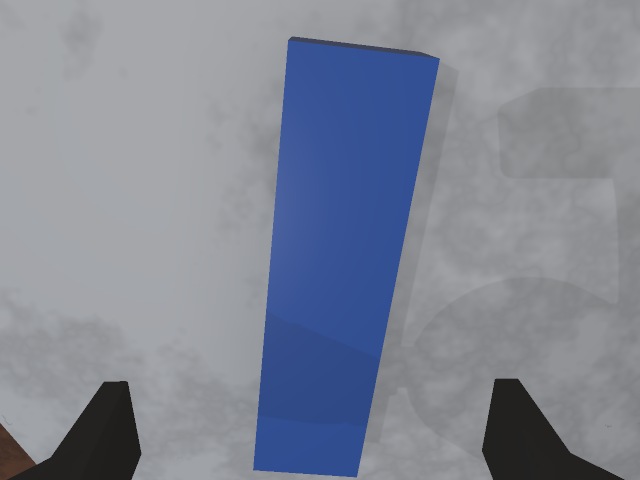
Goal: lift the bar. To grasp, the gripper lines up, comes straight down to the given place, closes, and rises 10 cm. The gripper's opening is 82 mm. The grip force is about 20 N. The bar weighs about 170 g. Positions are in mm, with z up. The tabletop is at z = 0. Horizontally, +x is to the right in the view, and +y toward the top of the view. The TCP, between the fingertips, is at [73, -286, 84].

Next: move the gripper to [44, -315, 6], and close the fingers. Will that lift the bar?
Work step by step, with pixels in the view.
Open fingertips: [135, 331] and [343, 330]
Their height above the table: 6 mm
Way in: a finger hits the bar at [347, 388].
Answer: No

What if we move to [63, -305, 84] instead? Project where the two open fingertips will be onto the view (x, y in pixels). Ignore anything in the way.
[103, 478] and [435, 474]

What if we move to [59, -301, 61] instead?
[117, 403] and [406, 400]
